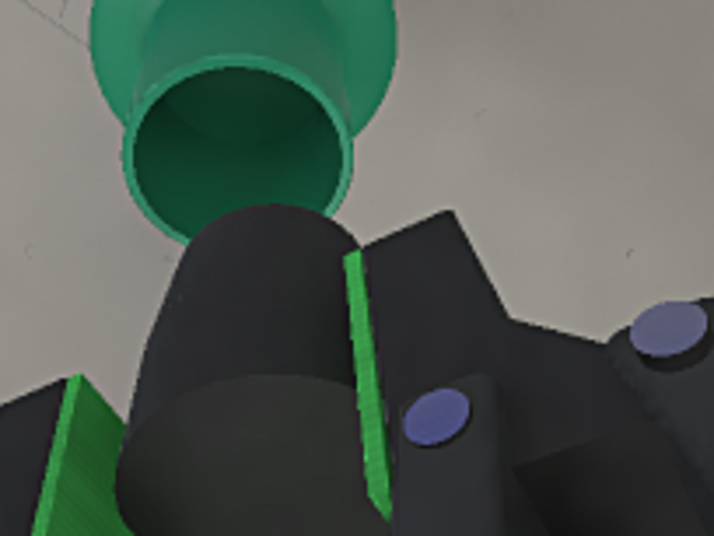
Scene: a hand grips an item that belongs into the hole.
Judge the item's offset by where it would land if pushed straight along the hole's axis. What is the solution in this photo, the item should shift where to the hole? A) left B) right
A

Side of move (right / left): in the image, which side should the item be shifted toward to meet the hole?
Left

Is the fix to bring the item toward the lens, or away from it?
Toward the lens, 1 mm.

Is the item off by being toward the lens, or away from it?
Away from the lens, 1 mm.

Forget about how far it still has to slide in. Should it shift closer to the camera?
Yes
